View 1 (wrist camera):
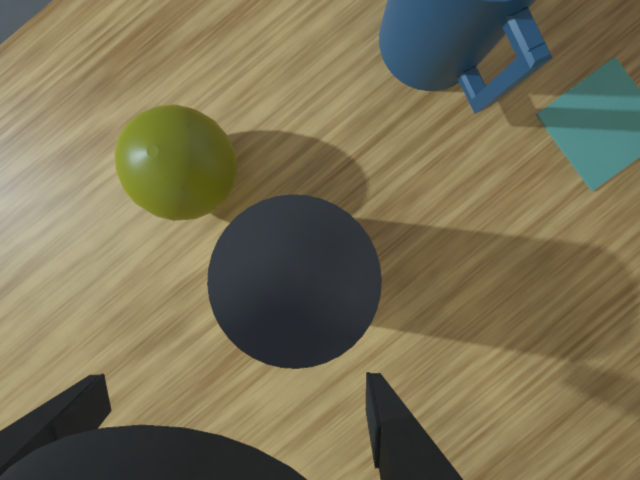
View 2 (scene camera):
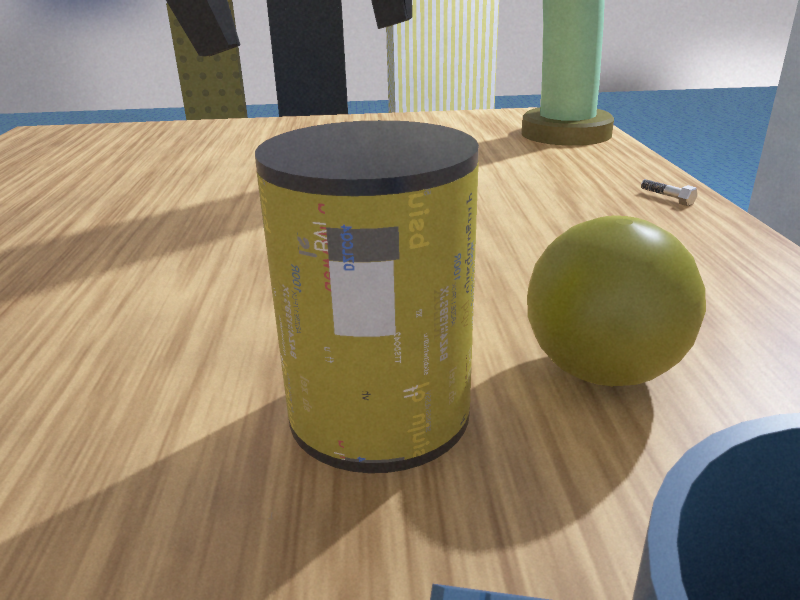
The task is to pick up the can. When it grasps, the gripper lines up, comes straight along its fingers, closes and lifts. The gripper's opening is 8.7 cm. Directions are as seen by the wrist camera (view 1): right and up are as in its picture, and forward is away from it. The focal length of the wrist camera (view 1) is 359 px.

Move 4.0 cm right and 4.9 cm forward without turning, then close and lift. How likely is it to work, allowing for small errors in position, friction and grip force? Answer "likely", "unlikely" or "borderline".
unlikely
